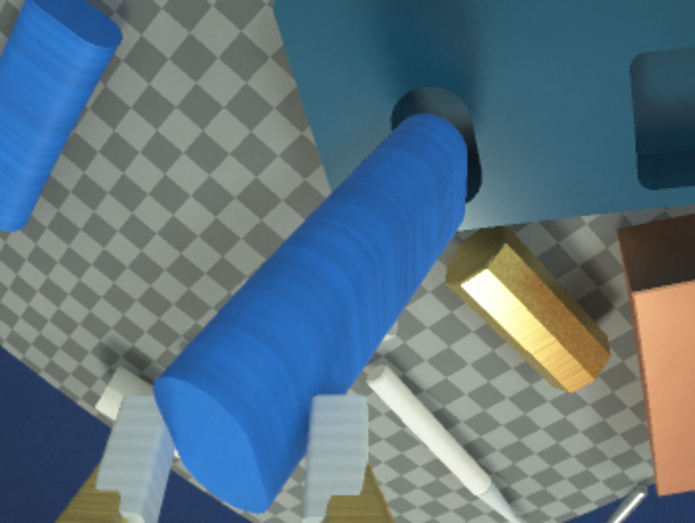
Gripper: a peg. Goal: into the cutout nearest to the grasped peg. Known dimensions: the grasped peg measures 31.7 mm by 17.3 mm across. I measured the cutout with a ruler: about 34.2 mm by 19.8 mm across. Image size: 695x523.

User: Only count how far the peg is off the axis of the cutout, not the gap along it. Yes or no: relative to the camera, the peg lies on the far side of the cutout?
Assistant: No
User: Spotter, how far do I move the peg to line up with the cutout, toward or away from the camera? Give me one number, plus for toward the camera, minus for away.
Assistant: -1.3 mm
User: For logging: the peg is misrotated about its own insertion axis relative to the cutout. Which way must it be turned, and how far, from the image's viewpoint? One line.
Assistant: counterclockwise 13 degrees
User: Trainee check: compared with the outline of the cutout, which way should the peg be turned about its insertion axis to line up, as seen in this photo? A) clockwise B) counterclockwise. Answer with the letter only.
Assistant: B
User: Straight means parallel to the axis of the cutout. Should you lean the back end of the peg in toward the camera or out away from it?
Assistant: toward
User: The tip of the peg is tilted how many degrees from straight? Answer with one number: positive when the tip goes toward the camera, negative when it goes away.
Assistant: +6°
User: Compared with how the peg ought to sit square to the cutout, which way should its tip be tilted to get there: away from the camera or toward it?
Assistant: Away from the camera
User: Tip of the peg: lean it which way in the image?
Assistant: Left
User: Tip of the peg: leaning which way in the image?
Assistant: Right
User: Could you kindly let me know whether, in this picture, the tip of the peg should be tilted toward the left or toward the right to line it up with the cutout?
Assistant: The tip should be tilted toward the left.
